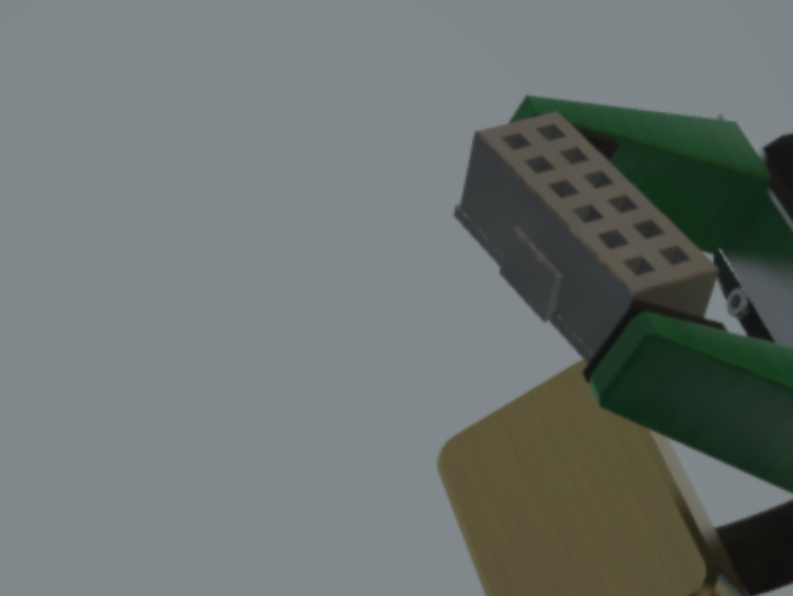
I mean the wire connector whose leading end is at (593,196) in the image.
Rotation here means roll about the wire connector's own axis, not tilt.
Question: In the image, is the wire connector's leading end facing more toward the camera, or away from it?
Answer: toward
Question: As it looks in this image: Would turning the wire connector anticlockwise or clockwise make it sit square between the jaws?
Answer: clockwise
